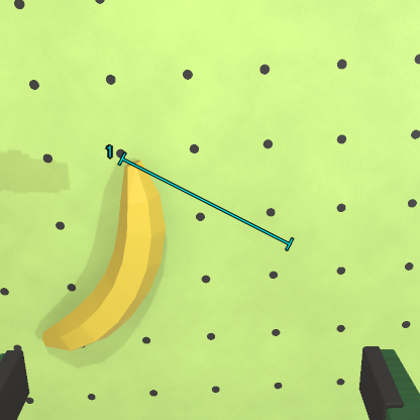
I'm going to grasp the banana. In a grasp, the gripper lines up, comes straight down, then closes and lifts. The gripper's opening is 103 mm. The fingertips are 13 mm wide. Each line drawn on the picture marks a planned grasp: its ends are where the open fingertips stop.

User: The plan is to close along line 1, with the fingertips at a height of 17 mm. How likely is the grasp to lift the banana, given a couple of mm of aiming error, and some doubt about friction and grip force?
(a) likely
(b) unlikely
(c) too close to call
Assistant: b
